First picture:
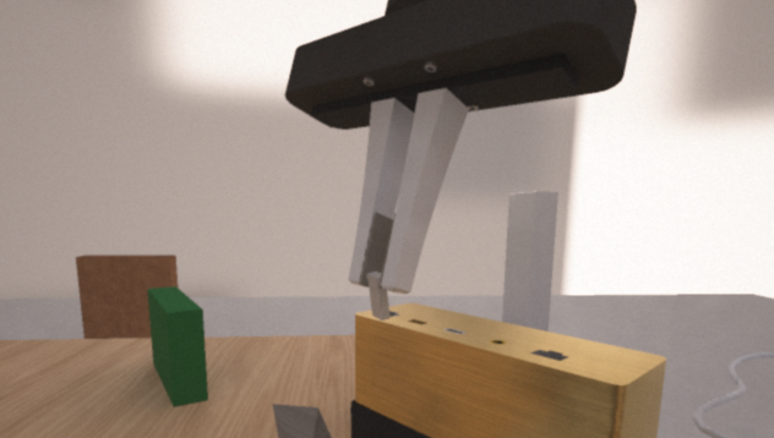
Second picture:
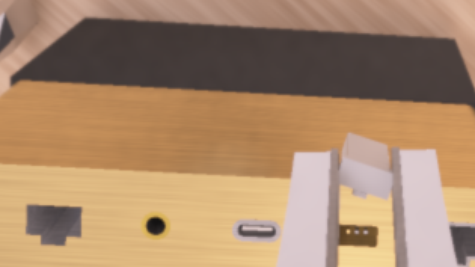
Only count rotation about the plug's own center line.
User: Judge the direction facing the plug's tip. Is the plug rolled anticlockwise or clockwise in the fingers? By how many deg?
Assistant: Anticlockwise, 19°

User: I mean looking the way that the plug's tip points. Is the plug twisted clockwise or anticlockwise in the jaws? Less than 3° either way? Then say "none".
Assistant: Clockwise

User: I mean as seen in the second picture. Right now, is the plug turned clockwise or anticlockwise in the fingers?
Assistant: Clockwise
